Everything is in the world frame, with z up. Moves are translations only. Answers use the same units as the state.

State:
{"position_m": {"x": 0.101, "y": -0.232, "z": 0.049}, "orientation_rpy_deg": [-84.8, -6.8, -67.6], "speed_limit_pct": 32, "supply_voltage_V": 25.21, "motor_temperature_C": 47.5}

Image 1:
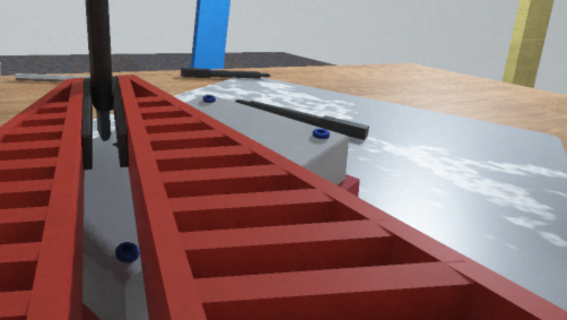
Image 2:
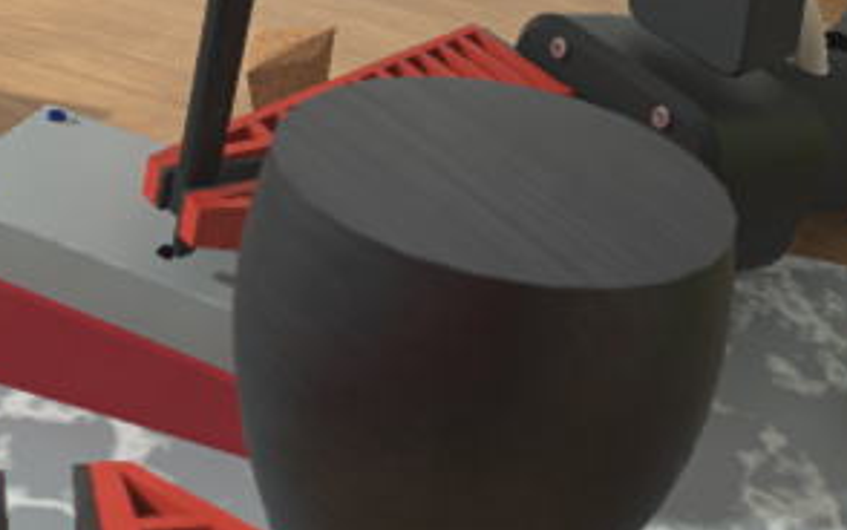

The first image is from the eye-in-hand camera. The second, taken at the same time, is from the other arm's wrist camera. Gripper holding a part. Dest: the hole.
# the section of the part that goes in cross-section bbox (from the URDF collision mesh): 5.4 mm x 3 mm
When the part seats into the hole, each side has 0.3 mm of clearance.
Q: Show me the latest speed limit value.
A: 32%
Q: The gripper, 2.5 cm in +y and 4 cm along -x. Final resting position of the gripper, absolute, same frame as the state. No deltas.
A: {"x": 0.061, "y": -0.207, "z": 0.049}
